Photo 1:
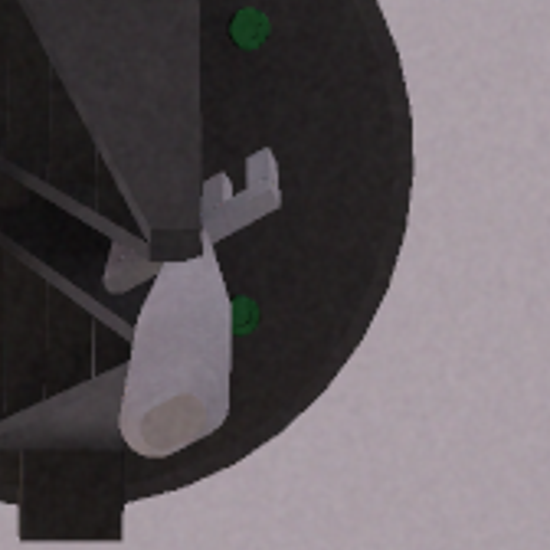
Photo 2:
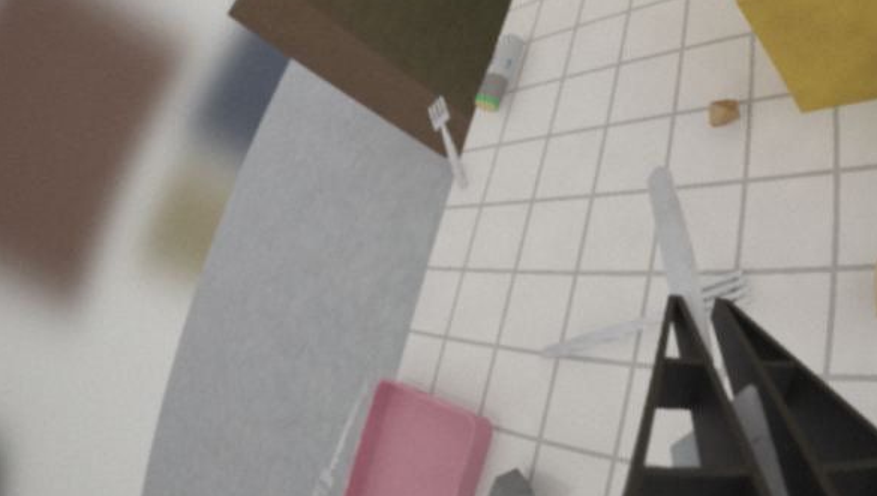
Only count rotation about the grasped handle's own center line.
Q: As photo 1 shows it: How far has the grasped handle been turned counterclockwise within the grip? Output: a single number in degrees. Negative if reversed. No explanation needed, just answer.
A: +30

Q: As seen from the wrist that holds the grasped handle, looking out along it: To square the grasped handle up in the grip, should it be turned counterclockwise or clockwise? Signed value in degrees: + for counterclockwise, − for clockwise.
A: +30

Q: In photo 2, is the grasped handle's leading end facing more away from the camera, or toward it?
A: away

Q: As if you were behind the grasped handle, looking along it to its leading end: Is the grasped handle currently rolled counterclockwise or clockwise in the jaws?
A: clockwise
